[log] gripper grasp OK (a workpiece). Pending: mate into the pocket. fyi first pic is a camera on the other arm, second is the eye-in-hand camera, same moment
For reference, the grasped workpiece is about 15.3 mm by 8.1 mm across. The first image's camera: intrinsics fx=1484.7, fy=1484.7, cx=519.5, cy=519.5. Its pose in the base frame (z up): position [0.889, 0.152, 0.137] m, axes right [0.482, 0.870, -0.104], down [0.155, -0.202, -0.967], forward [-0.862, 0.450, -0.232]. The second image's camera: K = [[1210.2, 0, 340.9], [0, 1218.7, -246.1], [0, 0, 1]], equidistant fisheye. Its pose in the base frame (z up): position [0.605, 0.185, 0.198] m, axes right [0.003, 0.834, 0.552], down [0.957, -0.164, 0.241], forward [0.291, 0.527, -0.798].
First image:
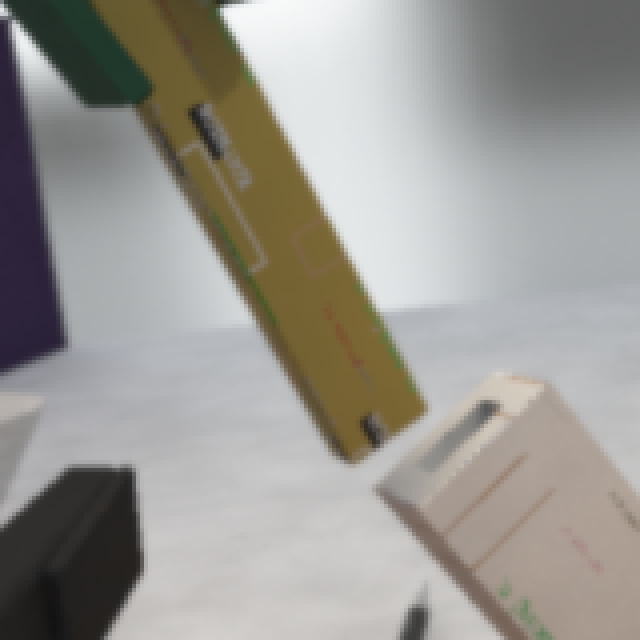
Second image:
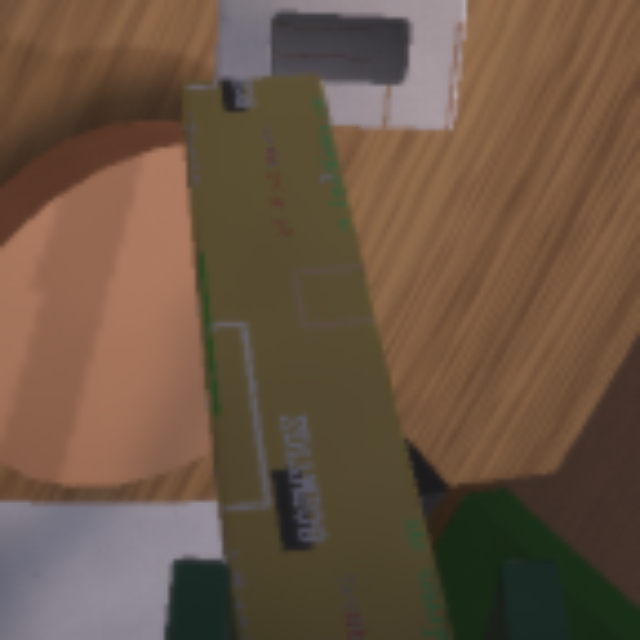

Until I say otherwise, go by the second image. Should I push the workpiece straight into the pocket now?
No. Tilt the workpiece's back end 9° to the left and 10° nearer to the camera, pivoting on its leading end. Roll it 2° clockwise, as seen from its back end. Move the workpiece 10 mm to the right and 2 mm nearer to the camera. Then slide it straight in.
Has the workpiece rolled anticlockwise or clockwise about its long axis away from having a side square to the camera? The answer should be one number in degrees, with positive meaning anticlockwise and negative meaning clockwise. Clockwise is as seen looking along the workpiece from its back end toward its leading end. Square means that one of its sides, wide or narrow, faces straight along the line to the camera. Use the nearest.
-6
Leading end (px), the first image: (381, 433)
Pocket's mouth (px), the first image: (457, 435)
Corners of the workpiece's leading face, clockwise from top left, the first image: (330, 455), (407, 400), (432, 411), (353, 468)
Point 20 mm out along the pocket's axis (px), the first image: (379, 341)
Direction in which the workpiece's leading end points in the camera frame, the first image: [0.39, 0.77, 0.51]
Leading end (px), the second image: (251, 104)
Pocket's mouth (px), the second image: (339, 49)
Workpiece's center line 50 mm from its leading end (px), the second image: (314, 497)
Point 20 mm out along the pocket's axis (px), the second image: (340, 141)
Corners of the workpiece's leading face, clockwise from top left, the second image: (180, 79), (321, 71), (319, 126), (183, 134)
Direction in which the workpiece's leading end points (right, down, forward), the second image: [-0.15, -0.41, 0.90]
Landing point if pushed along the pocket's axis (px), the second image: (256, 61)
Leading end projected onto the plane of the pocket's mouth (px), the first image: (420, 478)
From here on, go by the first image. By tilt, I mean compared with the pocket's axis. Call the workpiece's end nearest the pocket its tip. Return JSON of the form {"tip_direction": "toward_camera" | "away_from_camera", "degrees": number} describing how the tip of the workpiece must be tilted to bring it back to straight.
{"tip_direction": "toward_camera", "degrees": 8}
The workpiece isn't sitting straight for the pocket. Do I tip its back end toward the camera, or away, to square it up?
Away
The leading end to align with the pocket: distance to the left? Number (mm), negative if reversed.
-9
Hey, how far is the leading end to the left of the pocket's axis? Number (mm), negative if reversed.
9
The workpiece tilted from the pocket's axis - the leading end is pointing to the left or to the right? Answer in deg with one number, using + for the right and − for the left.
-11
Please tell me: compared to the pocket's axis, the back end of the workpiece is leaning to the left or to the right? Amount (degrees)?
Right, 11°
